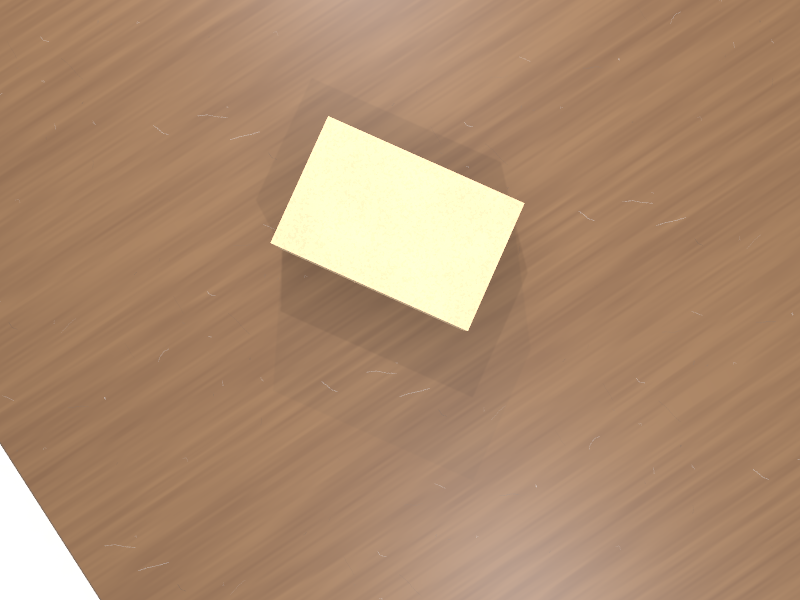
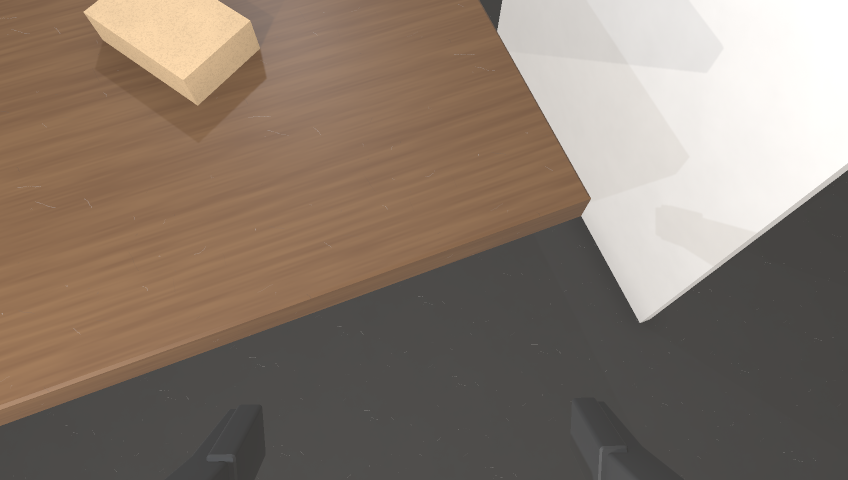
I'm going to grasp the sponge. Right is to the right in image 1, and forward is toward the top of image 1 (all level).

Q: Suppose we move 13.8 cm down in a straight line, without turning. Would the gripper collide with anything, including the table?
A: No
